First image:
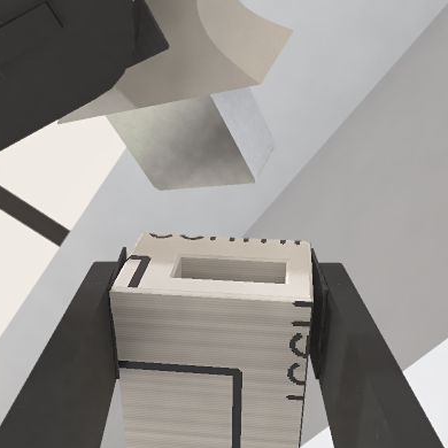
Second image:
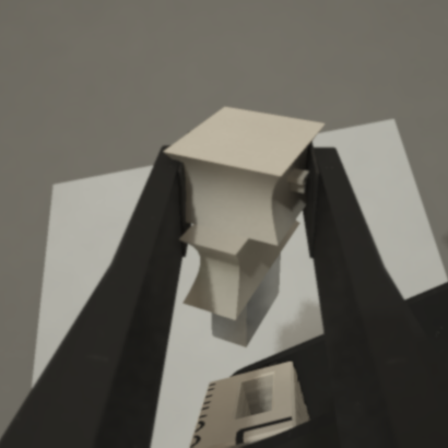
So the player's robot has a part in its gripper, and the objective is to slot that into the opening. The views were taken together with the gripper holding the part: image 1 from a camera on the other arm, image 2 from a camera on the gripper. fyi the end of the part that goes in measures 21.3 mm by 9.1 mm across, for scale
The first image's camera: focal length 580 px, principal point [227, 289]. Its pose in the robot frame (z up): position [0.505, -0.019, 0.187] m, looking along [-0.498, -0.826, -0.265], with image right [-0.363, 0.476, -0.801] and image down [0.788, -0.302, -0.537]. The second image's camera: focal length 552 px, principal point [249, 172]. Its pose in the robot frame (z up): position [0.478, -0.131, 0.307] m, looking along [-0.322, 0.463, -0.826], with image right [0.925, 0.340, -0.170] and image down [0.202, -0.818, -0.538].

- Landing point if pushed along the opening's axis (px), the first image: [215, 277]
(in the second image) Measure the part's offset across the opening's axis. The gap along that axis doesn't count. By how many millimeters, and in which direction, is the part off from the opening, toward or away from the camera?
3 mm toward the camera
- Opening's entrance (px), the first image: [231, 268]
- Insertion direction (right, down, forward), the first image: [-0.01, 0.87, 0.50]
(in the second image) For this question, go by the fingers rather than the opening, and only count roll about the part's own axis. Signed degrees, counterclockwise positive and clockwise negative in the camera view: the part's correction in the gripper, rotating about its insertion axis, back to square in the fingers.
24°
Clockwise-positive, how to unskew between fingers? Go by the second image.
-24°
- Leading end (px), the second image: [247, 315]
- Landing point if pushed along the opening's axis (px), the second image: [270, 394]
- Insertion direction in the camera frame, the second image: [0.28, 0.96, 0.03]
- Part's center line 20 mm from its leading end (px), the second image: [247, 250]
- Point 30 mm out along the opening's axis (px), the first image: [232, 112]
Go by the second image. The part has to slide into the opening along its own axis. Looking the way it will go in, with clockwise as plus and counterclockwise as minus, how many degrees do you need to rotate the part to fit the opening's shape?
-24°
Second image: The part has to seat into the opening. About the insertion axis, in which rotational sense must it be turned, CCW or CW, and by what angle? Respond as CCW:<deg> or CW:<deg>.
CCW:24
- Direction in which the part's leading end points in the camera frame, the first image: [0.43, 0.63, 0.64]
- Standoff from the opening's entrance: 21 mm
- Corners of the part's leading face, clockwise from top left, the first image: [180, 158], [274, 147], [255, 183], [160, 190]
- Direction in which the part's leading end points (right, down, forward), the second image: [-0.01, 0.89, 0.46]
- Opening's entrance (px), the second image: [254, 393]
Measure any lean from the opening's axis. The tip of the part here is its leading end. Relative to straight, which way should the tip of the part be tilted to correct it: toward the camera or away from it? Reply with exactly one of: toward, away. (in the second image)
toward
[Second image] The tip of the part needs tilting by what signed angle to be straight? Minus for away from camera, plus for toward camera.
+28°
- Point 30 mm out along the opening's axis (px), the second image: [222, 283]
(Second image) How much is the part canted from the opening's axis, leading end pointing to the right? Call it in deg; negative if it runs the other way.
-13
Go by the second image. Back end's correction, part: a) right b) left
b
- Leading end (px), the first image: [214, 170]
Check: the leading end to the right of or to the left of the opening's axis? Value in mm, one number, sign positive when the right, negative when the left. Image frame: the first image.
-3
